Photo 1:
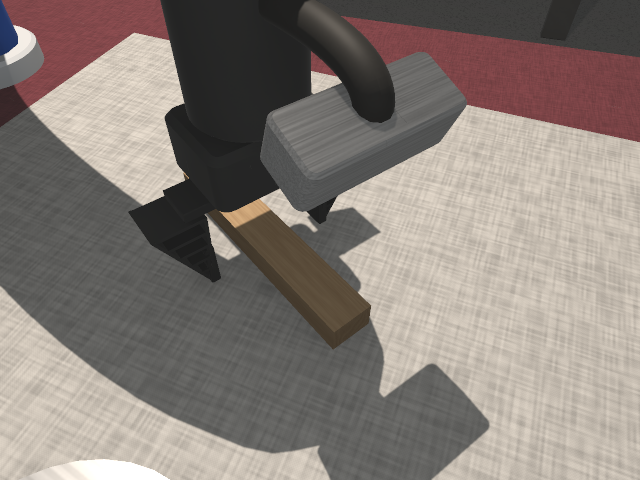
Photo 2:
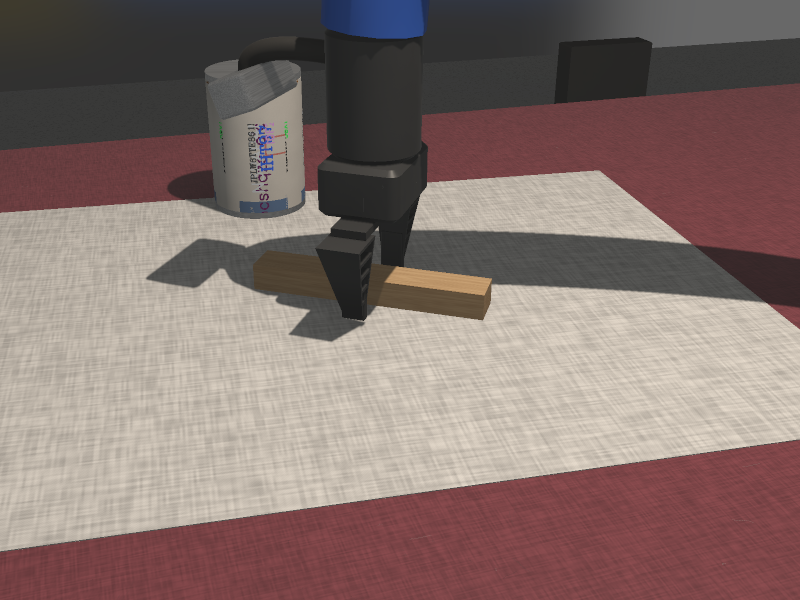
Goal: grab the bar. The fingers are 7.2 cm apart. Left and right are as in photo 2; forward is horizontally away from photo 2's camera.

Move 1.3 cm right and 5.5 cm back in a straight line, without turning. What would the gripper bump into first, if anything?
The bar
